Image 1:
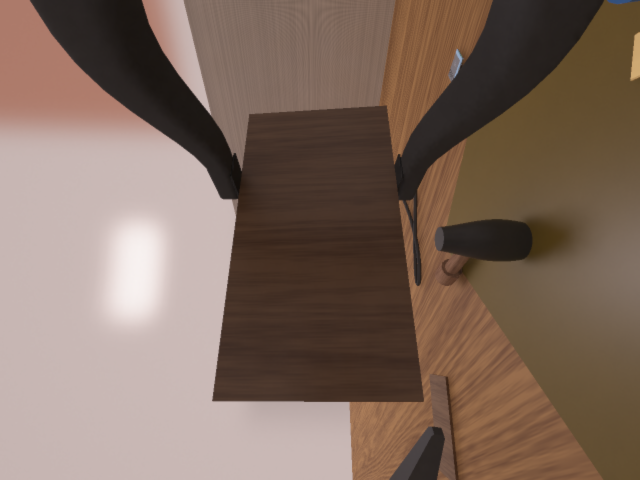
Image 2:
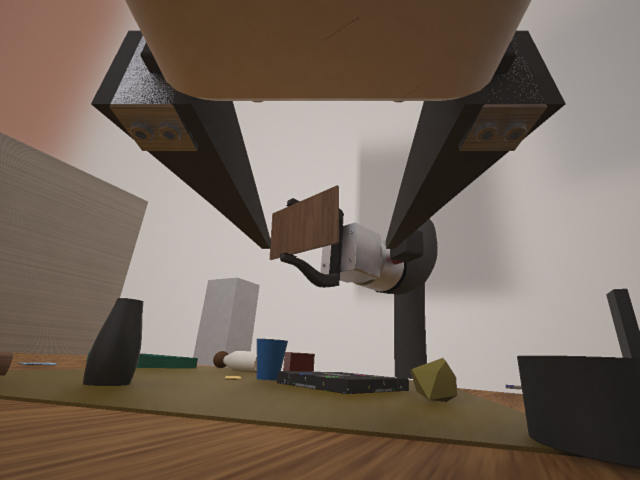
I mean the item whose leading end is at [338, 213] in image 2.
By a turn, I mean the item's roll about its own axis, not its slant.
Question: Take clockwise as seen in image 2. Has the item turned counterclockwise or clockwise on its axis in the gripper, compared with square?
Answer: Counterclockwise
